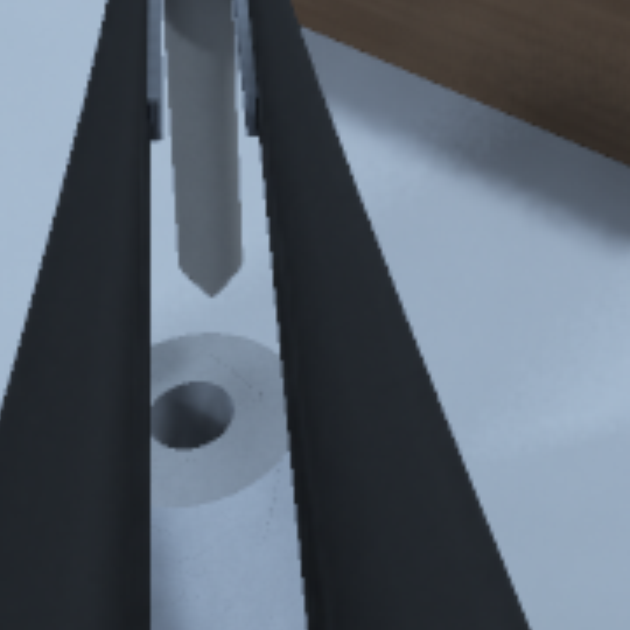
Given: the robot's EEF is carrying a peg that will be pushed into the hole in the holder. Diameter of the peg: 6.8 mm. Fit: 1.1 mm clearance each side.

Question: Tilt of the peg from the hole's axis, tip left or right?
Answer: Left
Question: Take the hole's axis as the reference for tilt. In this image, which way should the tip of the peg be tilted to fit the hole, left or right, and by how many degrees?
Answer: Right, 9 degrees
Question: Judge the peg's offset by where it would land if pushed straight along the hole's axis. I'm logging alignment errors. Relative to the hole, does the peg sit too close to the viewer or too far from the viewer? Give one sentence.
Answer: It sits too far from the viewer.
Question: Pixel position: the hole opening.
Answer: (190, 414)
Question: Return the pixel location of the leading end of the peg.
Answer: (212, 291)
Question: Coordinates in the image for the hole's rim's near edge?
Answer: (198, 447)
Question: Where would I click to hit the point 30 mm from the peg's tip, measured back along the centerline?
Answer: (199, 46)
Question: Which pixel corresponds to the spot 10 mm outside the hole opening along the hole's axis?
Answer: (170, 340)
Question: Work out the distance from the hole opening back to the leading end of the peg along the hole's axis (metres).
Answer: 0.0062 m
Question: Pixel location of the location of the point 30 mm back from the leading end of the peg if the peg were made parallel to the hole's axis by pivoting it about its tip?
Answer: (153, 55)
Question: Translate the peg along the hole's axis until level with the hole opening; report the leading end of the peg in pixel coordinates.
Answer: (222, 335)
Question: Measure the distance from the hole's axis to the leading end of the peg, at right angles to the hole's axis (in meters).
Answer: 0.0112 m
